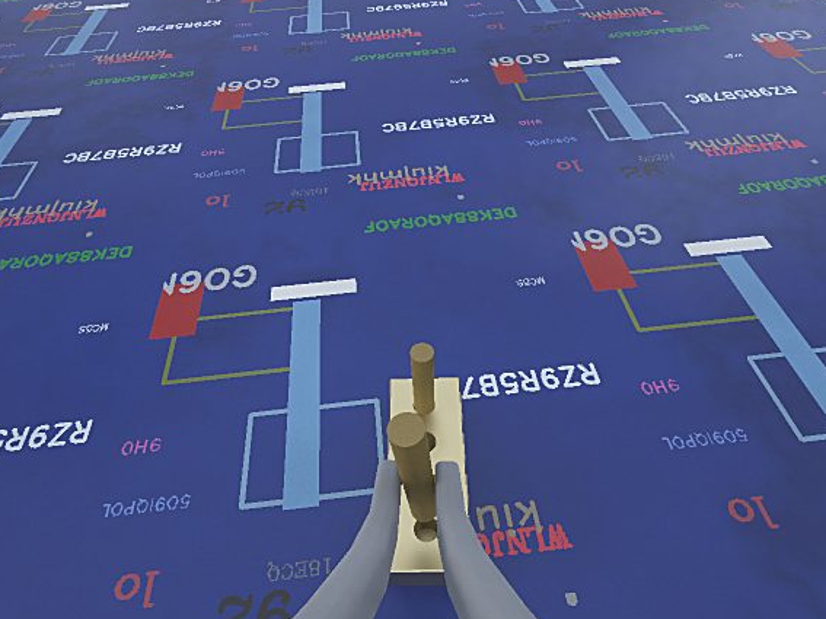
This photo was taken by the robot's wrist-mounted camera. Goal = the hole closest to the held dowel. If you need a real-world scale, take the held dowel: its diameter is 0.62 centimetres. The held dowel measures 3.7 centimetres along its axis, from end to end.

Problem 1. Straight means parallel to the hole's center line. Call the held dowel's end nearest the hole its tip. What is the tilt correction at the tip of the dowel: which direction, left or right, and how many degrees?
Left, 3°
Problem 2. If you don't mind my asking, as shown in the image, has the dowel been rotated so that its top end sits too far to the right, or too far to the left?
Its top end sits 3° too far to the left.
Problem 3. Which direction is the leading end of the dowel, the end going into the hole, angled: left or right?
right
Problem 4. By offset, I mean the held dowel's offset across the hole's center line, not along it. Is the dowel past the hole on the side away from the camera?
No
